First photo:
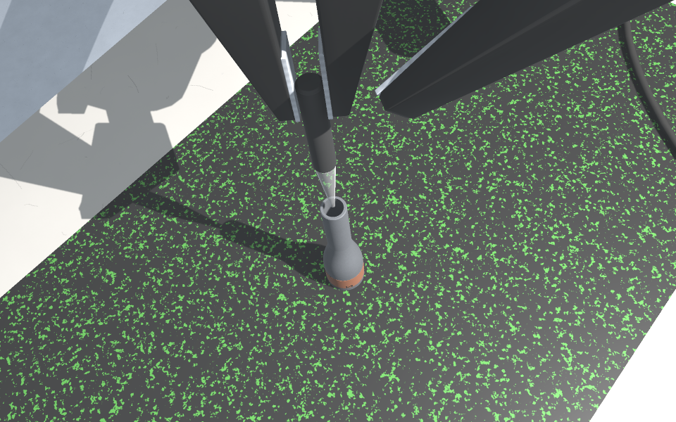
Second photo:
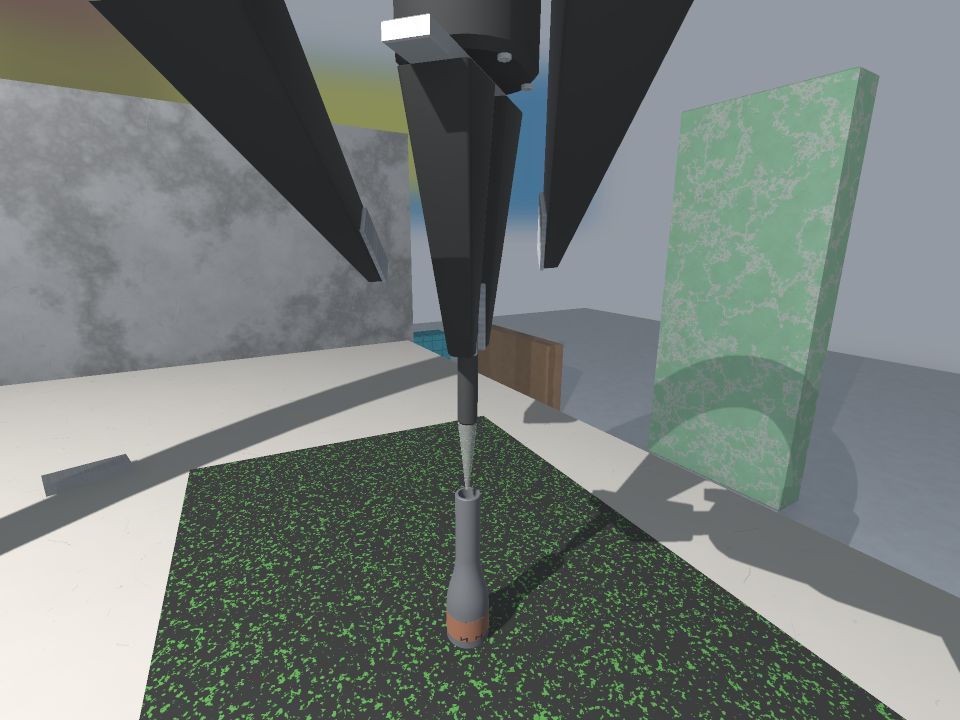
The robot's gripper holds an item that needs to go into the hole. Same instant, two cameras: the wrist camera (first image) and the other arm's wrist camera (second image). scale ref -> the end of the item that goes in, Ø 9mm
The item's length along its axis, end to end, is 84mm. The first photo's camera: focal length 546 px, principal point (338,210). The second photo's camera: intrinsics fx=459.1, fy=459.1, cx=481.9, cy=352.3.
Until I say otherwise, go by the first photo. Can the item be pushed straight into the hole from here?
Yes. It's lined up and straight, so push it straight in.
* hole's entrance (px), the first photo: (333,207)
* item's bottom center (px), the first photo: (332,205)
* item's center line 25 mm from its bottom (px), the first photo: (327,177)
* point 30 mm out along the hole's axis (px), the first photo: (326,173)
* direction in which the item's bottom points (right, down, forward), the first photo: [0.08, 0.46, 0.88]
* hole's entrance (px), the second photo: (467,493)
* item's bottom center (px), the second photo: (467,489)
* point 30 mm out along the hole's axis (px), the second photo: (467,436)
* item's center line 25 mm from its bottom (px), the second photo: (467,442)
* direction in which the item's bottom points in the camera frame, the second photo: [-0.01, 0.97, 0.24]
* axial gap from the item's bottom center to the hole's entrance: 2.3 mm
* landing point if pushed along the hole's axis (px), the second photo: (467,493)
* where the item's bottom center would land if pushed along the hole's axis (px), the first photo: (333,208)
